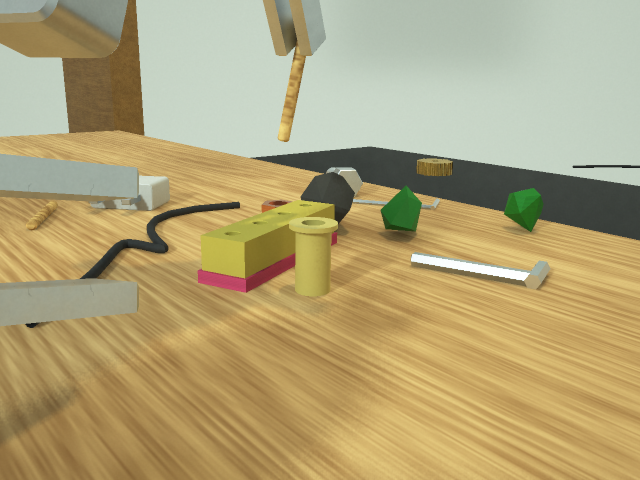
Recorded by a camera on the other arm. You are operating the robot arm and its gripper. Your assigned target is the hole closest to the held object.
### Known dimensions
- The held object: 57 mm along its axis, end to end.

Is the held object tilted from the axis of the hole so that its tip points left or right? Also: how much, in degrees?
left, 11°

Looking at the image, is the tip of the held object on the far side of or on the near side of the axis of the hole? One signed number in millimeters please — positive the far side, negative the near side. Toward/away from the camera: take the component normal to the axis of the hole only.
-1.2
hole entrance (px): [284, 213]
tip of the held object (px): [282, 141]
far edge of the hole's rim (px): [284, 211]
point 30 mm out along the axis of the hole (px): [284, 152]
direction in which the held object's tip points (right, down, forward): [-0.21, 0.95, 0.24]
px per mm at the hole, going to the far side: 0.5
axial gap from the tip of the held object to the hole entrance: 35.8 mm
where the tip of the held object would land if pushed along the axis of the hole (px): [283, 213]
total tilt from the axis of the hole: 11°
